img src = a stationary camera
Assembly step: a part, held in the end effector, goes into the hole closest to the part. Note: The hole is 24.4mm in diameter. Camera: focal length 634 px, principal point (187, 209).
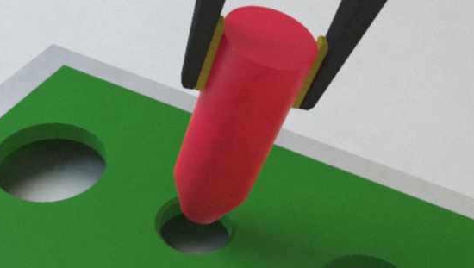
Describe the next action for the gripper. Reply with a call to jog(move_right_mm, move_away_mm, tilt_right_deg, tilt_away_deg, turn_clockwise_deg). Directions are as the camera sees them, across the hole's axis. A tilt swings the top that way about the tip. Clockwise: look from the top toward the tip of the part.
jog(-1.2, -0.3, -11, 3, 0)
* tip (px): (200, 207)
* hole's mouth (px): (195, 223)
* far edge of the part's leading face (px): (202, 192)
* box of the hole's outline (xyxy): [159, 197, 232, 251]
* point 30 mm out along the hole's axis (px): (201, 156)
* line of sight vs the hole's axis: 41.5°
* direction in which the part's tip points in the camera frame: [-0.23, 0.60, 0.76]
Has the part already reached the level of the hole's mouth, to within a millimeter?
no
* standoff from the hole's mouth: 8 mm
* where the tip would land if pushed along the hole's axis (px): (199, 223)
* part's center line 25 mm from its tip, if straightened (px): (205, 149)
